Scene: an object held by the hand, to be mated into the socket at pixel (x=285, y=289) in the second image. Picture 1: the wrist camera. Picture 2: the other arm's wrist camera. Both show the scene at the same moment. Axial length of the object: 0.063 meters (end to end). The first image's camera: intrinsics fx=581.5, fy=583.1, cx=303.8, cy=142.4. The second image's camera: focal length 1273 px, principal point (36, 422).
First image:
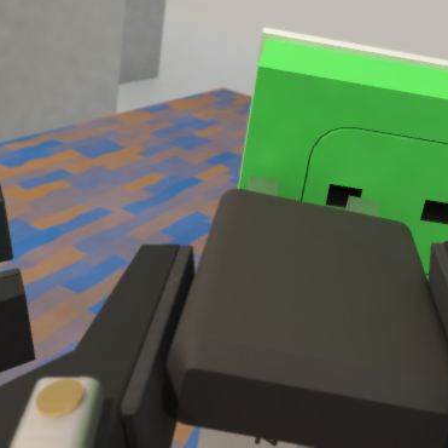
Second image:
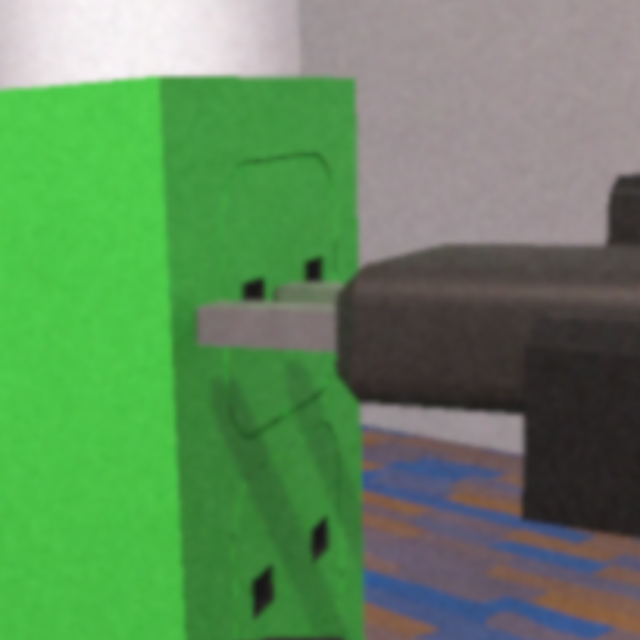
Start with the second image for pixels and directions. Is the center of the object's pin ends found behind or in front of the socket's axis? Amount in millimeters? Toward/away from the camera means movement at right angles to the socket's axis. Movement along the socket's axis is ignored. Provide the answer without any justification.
In front, 18 mm

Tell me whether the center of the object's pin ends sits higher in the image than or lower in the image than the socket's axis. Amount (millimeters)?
Lower, 3 mm

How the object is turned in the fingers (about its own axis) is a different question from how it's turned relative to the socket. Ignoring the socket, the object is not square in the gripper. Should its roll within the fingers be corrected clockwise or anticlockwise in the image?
Anticlockwise

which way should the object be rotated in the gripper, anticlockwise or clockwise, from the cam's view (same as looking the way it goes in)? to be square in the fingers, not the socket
anticlockwise

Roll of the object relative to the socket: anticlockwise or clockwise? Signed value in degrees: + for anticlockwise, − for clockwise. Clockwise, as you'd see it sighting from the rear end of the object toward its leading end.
-2

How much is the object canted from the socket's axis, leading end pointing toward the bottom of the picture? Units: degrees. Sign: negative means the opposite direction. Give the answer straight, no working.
-2
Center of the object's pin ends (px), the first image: (312, 195)
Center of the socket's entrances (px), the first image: (391, 204)
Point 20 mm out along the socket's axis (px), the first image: (407, 248)
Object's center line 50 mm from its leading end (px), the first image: (313, 348)
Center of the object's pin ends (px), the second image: (246, 310)
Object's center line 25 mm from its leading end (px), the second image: (473, 319)
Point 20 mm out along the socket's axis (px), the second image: (448, 288)
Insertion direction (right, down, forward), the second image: [-0.86, -0.05, 0.51]
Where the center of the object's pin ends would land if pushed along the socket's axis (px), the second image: (230, 310)
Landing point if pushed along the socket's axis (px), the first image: (311, 192)

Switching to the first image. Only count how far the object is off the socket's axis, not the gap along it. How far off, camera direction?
7 mm too close to the camera.
